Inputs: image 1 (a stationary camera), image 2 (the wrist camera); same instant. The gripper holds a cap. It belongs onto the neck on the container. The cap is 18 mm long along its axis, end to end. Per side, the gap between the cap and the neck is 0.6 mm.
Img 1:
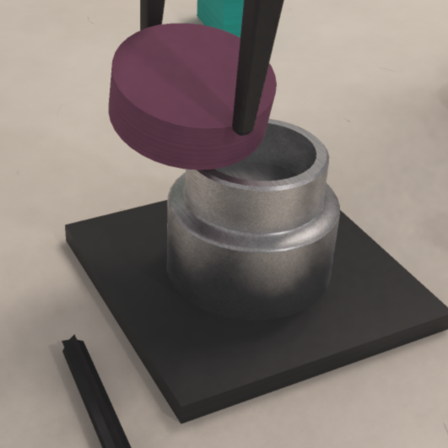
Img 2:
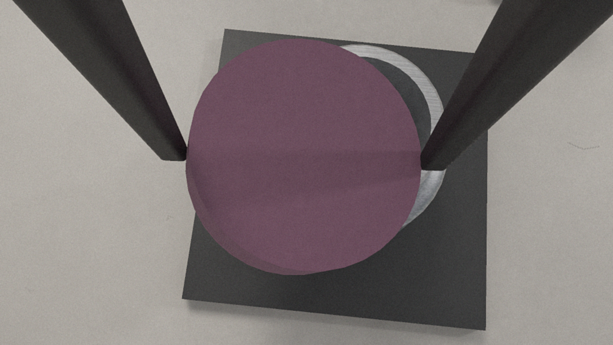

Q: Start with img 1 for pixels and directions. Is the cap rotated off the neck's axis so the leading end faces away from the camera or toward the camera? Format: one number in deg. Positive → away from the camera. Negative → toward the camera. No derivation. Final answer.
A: +12
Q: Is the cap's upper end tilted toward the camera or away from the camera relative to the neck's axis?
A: Toward
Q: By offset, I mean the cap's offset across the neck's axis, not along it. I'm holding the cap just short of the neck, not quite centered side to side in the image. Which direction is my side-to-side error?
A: Leftward.
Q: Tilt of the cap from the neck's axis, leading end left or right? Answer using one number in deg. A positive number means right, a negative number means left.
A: -7
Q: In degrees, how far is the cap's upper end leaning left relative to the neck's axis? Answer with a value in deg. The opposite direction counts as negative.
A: -7
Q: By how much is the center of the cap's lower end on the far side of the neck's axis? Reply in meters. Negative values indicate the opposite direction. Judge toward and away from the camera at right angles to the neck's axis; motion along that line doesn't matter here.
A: +0.0059
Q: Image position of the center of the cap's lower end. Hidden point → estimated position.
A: (187, 114)
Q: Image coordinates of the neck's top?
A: (257, 149)
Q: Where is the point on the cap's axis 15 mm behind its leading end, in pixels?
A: (193, 79)
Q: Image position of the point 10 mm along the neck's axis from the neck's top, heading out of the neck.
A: (259, 123)
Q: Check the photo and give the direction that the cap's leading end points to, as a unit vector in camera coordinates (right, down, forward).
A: [-0.14, 0.66, 0.74]
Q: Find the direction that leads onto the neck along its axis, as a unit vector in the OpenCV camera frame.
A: [-0.03, 0.82, 0.57]
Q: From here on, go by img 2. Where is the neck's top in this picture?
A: (360, 120)
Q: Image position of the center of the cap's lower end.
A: (293, 168)
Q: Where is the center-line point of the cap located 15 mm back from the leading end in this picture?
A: (308, 152)
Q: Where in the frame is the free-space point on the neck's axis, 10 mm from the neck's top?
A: (364, 106)
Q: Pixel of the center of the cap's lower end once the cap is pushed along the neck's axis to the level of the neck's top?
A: (293, 177)
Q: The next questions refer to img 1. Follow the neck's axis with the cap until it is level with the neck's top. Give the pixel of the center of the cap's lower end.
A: (187, 137)
